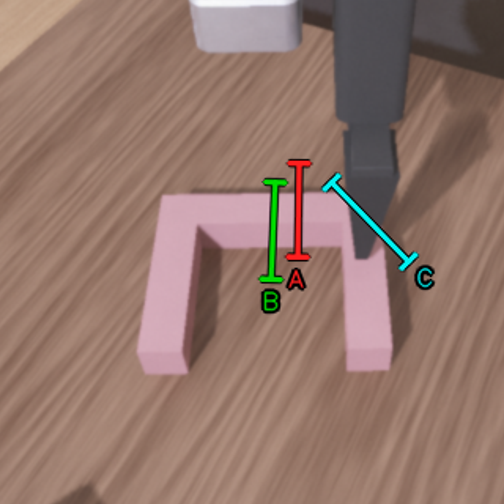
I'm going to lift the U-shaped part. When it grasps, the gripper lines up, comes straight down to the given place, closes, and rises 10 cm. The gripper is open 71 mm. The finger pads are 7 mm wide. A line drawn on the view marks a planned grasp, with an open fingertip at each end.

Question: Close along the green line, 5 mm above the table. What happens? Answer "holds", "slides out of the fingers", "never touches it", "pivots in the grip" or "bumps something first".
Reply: holds
